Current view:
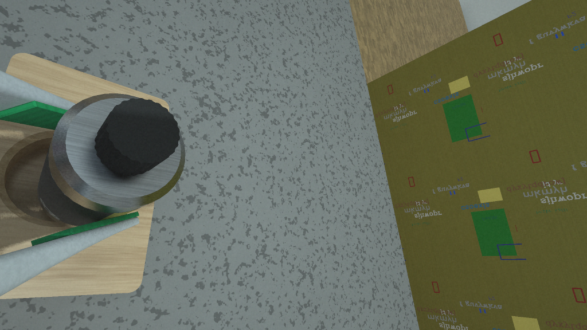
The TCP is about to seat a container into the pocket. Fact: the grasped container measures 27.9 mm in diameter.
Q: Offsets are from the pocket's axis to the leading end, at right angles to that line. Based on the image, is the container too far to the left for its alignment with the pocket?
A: No
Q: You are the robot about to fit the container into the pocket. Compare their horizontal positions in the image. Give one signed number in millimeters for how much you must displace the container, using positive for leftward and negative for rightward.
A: +7.2 mm
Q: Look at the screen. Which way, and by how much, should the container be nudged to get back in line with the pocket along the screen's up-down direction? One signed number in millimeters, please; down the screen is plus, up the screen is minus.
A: -4.2 mm
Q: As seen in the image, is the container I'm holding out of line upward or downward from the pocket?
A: downward
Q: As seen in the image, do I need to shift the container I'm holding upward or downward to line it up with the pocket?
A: upward
